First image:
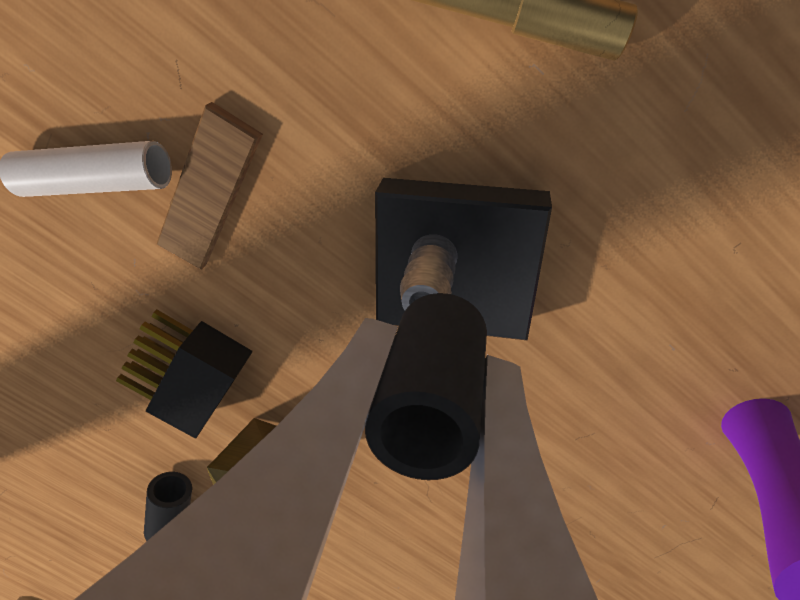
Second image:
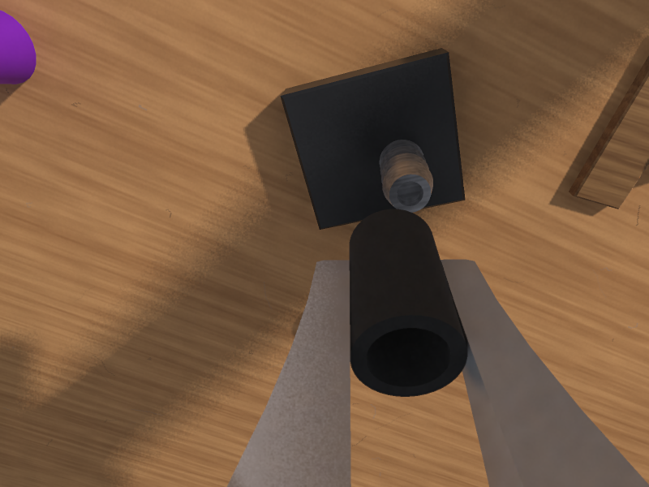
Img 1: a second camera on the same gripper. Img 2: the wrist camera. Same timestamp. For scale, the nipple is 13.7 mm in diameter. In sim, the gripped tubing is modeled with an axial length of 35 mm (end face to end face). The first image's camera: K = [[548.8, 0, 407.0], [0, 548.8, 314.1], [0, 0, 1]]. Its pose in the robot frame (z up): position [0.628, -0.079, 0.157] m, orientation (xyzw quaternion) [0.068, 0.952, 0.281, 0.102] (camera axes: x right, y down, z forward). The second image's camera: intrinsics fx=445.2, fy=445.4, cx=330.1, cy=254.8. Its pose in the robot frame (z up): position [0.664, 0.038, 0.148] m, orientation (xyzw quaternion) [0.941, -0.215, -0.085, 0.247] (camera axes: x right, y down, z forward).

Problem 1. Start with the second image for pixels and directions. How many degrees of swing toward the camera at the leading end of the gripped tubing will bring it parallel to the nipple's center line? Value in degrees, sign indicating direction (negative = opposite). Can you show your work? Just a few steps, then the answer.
If it were straight, the gripped tubing would be seen about 29° from end-on
It's seen about 33° from end-on
Its rear end leans 33 - 29 = 4° away from the camera, so its leading end points toward the camera
Final answer: -4
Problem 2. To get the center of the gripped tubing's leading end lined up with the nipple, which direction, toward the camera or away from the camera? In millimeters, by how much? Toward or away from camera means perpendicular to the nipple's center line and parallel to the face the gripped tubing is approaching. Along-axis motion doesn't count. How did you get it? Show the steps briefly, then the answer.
The second image: leading end at x=391, y=245, nipple at x=410, y=193
The first image: leading end at x=442, y=331, nipple at x=422, y=302
Let g be the gap along the axis, d the offset away from the second image's camera, and s the offset to the right in the second image
s ≈ -6.8 mm
In the second image it looks 10.3 mm out along the axis: 0.39 g + 0.92 d + 0.07 s = 10.3
In the first image it looks 5.0 mm out along the axis: 0.55 g - 0.82 d + 0.14 s = 5.0
Solving: g = 17.3 mm, d = 4.4 mm
Final answer: 4.4 mm toward
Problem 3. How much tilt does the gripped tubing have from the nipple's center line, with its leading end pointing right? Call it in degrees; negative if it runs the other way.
0
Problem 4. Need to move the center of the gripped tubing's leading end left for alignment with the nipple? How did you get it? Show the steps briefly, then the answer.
Leading end at x=391, y=245, nipple at x=410, y=193
Gap along the axis ≈ 17.3 mm
Pushed straight on, it lands at x=386, y=214
Its miss has a component of 26.4 px left
Scale that way ≈ 3.87 px/mm
Offset = 26.4 / 3.87 = 6.8 mm
Final answer: no
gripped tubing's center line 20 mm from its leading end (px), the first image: x=432, y=385
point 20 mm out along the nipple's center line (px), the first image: x=410, y=350
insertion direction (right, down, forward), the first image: [0.16, -0.55, 0.82]
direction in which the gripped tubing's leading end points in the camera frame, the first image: [0.16, -0.49, 0.86]
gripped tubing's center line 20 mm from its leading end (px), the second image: x=399, y=301
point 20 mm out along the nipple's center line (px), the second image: x=419, y=228
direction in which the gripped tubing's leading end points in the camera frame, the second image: [0.03, -0.56, 0.83]
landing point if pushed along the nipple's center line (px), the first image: x=450, y=291
